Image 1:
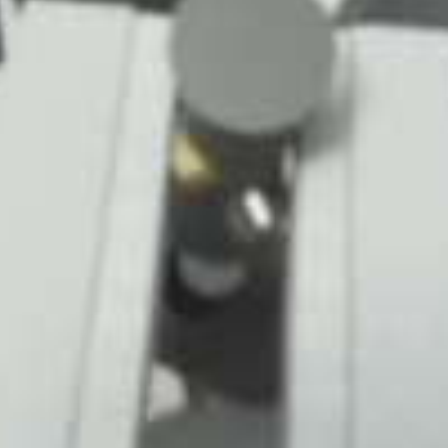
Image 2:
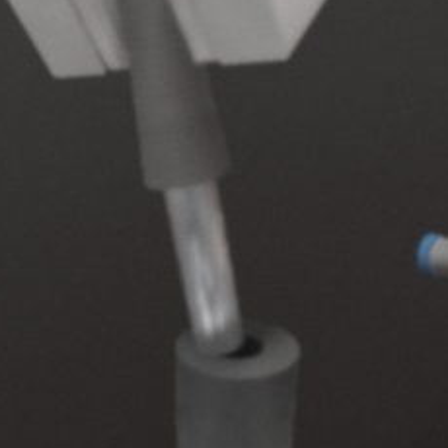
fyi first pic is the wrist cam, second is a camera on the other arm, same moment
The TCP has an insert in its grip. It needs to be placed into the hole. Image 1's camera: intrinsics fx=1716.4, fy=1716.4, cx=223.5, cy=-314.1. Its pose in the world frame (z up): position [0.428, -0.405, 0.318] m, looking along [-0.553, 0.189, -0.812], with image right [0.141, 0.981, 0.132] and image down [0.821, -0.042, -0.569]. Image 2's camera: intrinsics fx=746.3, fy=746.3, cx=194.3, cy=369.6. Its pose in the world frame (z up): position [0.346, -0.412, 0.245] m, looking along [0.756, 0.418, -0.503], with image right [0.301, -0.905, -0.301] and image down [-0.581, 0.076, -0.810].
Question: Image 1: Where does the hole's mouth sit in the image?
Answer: (195,278)
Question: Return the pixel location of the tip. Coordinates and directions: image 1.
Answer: (214,259)
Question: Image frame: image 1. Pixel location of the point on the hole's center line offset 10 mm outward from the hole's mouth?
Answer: (169,255)
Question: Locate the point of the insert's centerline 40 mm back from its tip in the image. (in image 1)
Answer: (250,57)
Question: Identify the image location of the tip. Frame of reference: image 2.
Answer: (220,343)
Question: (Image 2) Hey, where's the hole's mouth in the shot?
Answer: (237,346)
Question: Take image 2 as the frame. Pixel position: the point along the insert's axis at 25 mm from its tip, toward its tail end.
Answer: (162,45)
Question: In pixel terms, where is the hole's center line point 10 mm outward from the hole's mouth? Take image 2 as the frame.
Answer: (241,241)
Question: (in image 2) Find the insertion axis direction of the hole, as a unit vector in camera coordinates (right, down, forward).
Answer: [0.00, 0.86, 0.51]
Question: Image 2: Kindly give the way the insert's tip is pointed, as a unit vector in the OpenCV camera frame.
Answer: [0.18, 0.85, 0.49]
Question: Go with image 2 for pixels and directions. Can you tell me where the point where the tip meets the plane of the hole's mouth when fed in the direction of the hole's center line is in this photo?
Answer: (220,348)
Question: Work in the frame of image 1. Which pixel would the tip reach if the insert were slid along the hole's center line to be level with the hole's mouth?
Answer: (215,260)
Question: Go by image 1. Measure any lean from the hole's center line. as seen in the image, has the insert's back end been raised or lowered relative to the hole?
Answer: it's been raised.
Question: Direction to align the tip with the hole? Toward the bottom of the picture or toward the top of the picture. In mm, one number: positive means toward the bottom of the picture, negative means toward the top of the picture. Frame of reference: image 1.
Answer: +1.0
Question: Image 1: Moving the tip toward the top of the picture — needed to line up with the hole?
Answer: no
